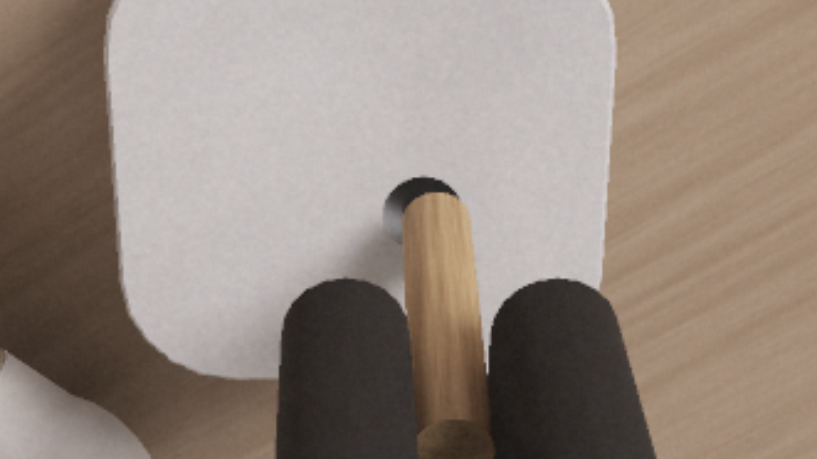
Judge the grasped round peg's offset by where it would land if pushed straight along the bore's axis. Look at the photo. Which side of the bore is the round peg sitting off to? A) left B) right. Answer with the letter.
B

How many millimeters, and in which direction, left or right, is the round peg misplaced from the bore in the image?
1.2 mm, right

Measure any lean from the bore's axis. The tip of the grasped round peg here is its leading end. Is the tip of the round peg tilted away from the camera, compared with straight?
No

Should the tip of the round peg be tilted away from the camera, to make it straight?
Yes

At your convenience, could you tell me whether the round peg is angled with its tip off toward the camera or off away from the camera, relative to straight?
Toward
